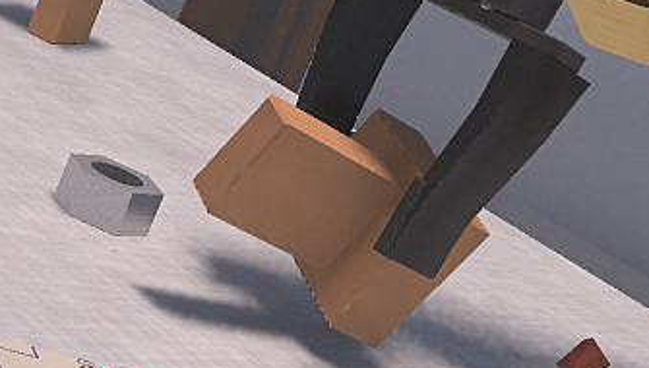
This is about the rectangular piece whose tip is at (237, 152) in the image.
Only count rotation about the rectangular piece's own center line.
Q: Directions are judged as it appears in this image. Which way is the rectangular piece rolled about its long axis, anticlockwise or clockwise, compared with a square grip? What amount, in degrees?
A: 17.8 degrees clockwise
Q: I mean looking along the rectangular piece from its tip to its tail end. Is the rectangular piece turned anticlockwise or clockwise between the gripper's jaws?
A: Clockwise
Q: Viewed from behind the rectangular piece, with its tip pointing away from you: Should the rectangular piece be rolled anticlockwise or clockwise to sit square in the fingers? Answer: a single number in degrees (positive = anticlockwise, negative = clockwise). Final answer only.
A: -17.8
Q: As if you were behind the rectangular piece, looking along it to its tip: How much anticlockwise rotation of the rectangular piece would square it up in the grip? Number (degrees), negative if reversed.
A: -17.8
